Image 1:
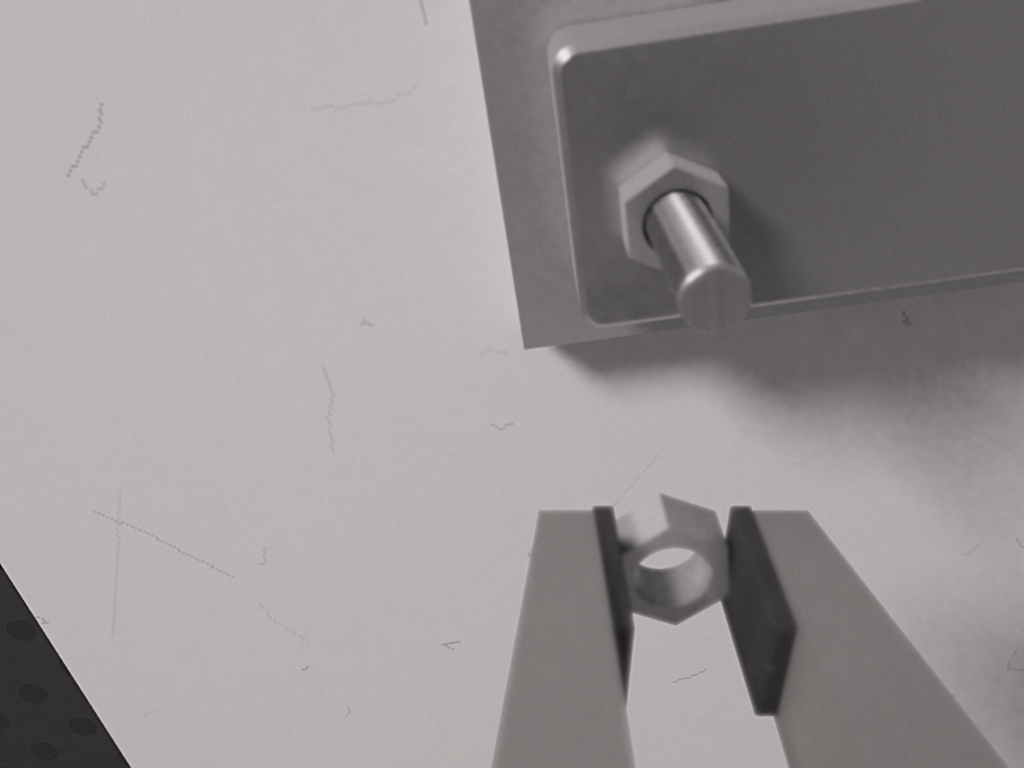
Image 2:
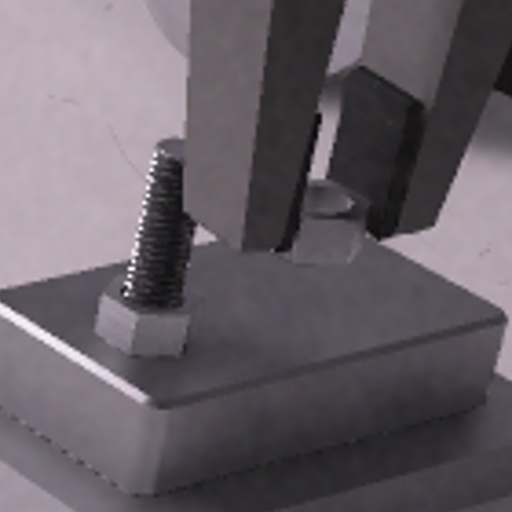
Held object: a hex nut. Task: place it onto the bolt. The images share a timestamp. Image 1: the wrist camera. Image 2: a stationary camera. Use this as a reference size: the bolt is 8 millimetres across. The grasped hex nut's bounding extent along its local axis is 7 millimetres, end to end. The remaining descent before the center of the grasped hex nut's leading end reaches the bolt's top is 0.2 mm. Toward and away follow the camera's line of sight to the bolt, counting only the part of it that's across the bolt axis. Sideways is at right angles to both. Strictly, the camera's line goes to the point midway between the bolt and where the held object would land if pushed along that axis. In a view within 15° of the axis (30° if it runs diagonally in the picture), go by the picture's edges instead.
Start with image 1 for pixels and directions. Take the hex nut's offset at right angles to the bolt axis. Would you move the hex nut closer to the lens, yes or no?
Yes
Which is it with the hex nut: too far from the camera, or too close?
Too far from the camera, 29 mm.
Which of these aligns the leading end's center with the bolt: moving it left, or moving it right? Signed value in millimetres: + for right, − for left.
14
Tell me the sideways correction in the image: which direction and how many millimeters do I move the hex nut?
Right, 14 mm
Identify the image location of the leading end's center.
[662, 540]
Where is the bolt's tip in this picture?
[715, 300]
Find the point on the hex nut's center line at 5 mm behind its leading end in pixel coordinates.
[669, 568]
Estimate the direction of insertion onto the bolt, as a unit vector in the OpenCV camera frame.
[-0.02, -0.50, 0.86]
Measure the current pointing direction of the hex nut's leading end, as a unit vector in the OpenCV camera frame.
[-0.02, -0.50, 0.86]
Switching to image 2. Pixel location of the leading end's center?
[306, 245]
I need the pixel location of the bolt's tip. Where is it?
[183, 148]
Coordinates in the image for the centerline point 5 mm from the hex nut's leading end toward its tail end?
[314, 211]
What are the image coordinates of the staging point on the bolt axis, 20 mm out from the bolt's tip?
[211, 15]
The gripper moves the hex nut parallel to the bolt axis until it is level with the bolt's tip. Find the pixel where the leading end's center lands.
[305, 246]
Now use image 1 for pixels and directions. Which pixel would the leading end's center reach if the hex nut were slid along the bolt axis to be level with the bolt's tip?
[662, 539]
